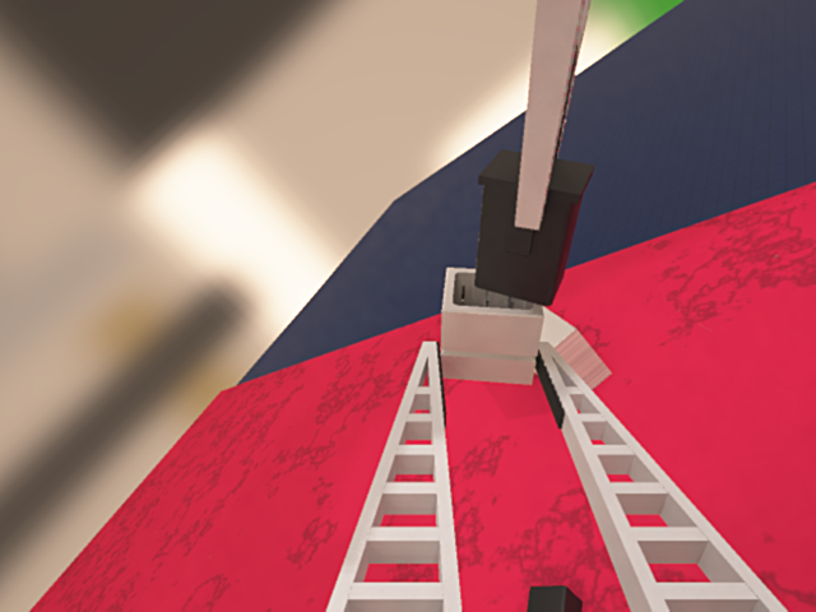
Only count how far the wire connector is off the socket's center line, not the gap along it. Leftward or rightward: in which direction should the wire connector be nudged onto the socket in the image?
Leftward
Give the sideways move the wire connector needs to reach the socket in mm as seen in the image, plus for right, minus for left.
-6 mm
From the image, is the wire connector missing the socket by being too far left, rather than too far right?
No
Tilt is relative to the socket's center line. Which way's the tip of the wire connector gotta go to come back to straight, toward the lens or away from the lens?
Toward
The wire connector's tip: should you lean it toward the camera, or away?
toward
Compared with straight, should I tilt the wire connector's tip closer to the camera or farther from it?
Closer to the camera.
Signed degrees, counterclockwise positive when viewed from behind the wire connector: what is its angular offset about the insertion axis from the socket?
-19
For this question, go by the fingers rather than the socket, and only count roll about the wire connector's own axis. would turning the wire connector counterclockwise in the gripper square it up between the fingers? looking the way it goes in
yes
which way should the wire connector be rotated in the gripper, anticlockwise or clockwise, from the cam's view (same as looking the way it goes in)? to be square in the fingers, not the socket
anticlockwise
